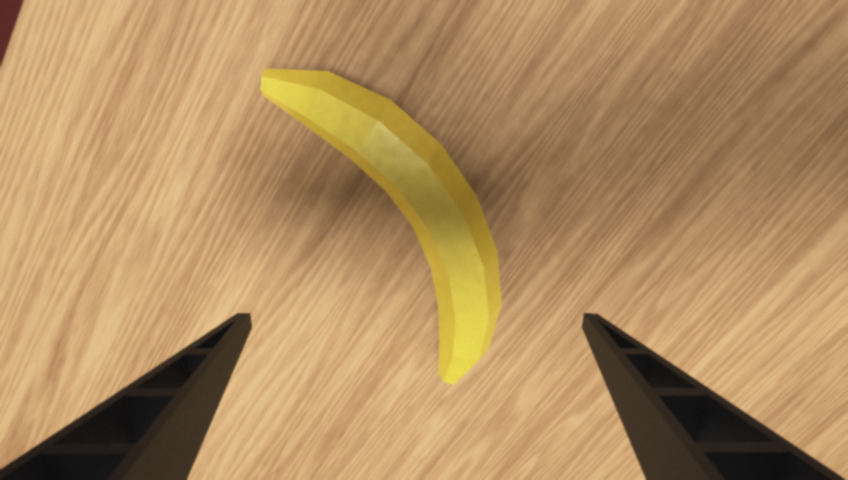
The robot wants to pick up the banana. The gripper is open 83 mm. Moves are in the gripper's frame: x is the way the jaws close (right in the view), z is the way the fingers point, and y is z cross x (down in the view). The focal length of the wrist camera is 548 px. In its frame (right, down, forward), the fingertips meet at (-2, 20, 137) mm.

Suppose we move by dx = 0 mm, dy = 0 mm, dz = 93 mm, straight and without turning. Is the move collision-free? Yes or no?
Yes

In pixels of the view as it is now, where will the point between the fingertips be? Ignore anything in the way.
(417, 204)

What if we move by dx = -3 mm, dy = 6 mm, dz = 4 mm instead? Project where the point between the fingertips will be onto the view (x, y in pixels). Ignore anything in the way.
(404, 330)

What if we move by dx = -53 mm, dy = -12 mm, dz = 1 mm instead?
(198, 274)
